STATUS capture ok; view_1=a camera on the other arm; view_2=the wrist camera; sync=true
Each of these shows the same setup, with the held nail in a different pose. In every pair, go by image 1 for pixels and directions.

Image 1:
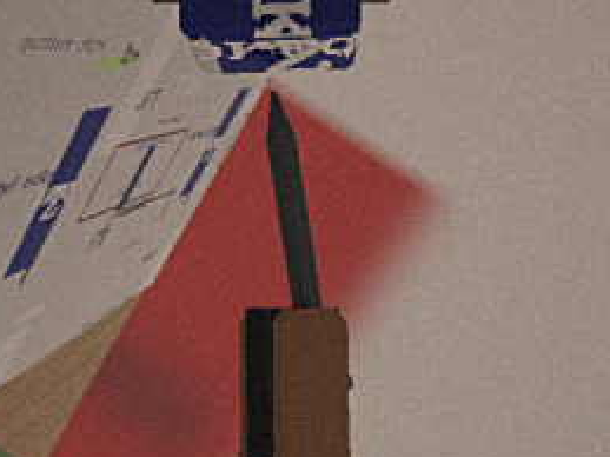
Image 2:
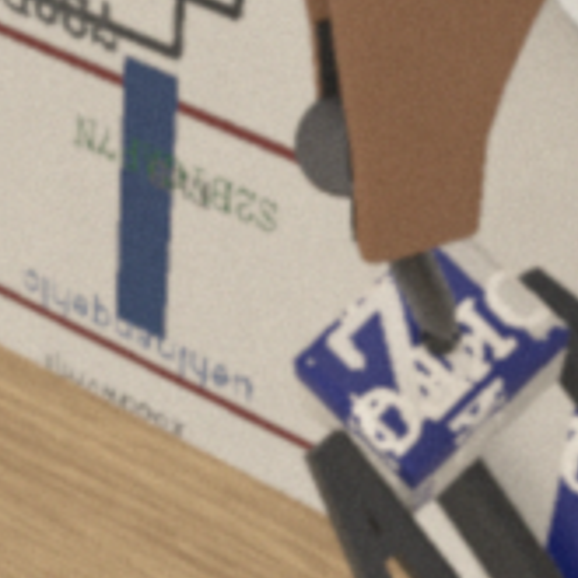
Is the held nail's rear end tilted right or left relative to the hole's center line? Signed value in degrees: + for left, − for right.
-8
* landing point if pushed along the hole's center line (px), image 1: (272, 50)

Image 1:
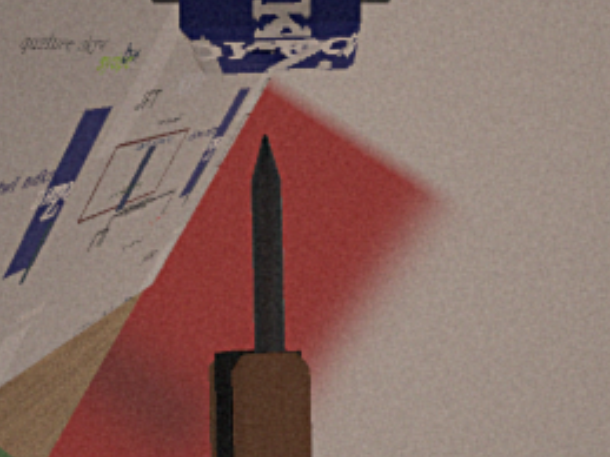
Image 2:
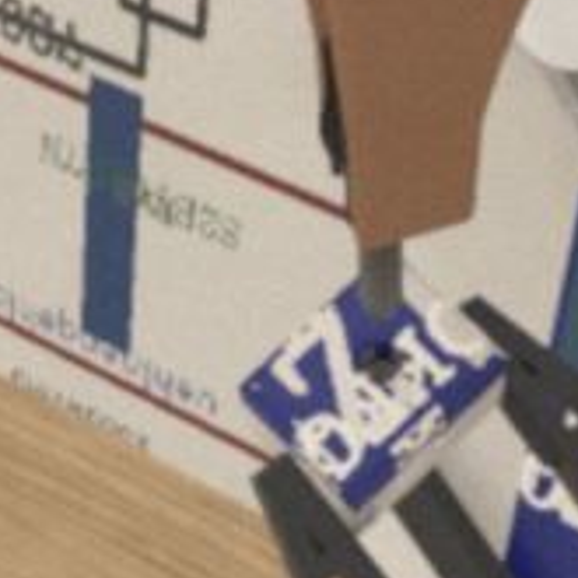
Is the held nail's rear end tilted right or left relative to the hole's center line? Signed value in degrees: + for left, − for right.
0
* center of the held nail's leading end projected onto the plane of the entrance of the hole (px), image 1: (263, 56)

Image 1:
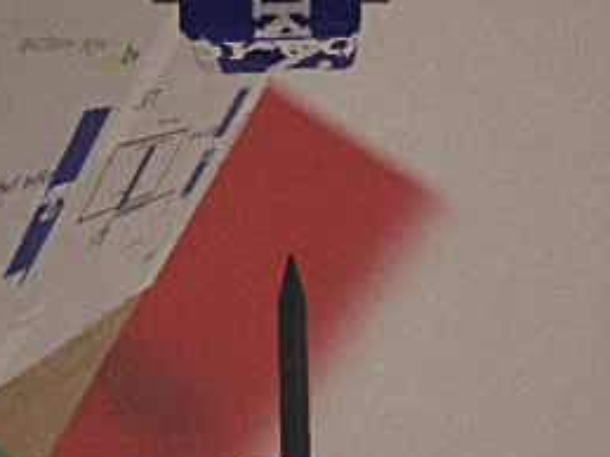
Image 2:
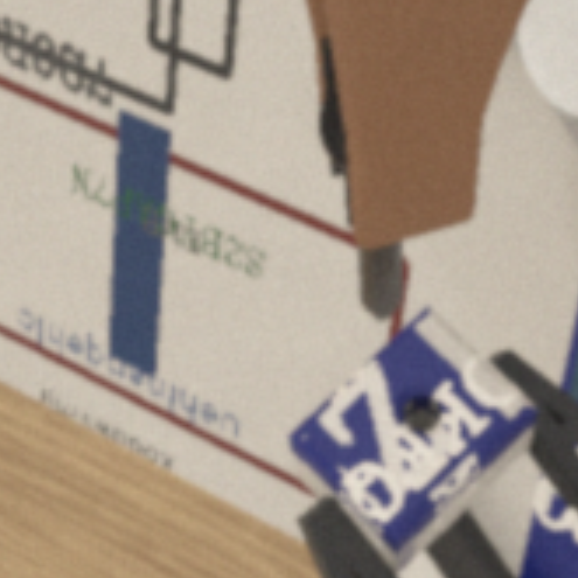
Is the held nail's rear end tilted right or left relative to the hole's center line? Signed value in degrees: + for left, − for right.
0
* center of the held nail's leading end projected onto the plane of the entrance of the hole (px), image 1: (286, 62)

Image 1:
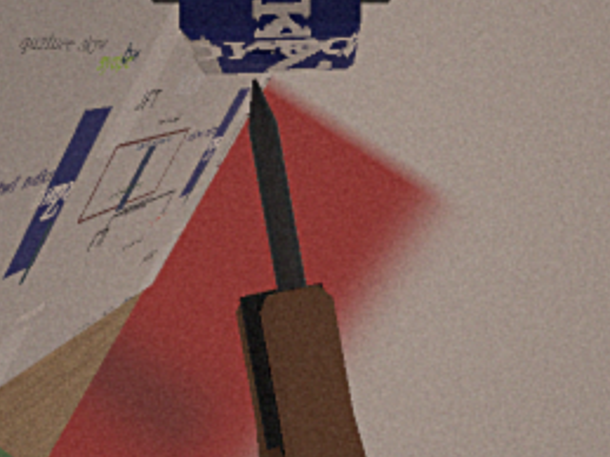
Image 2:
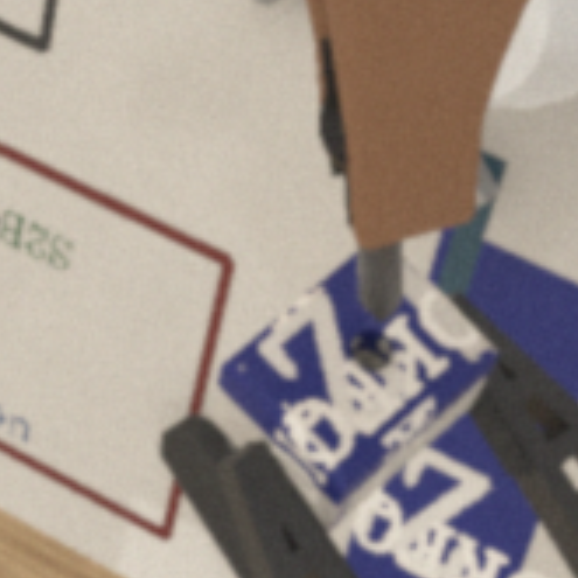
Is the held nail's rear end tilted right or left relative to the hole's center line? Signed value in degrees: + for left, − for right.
-9
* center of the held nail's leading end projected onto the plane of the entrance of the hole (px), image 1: (254, 58)

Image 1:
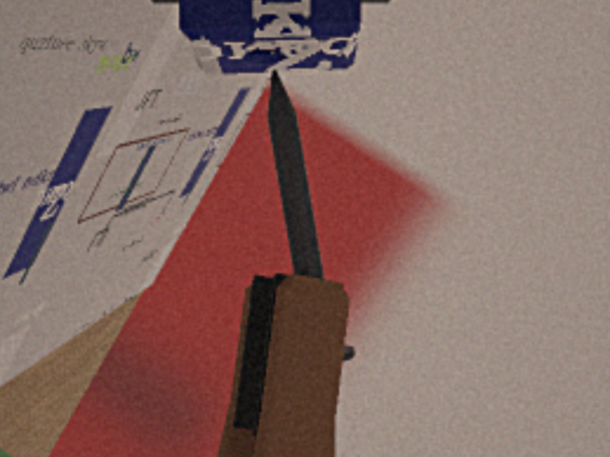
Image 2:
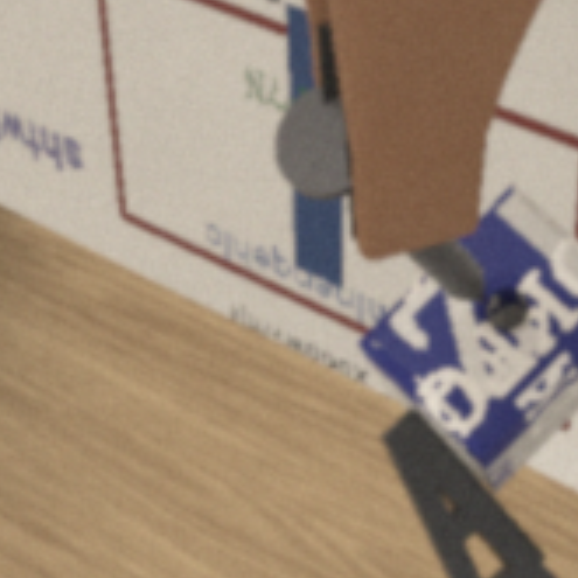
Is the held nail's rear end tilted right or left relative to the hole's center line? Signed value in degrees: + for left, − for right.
-9
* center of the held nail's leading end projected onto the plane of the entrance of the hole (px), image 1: (273, 59)

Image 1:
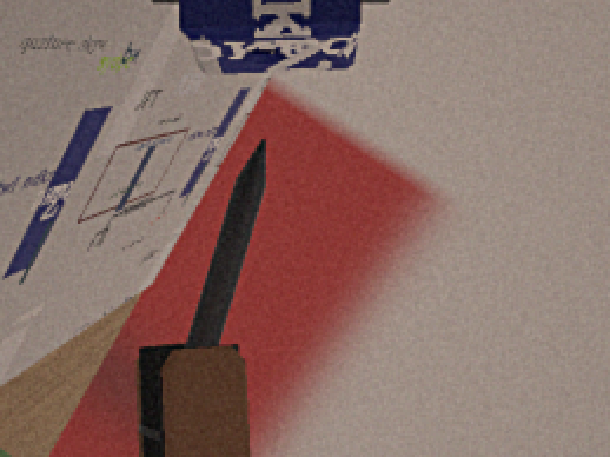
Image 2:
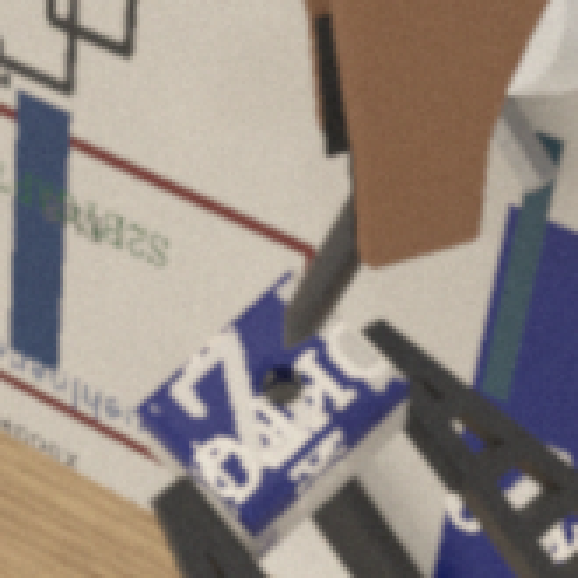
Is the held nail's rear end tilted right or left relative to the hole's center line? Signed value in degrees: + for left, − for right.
17
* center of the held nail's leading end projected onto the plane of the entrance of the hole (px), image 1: (261, 53)
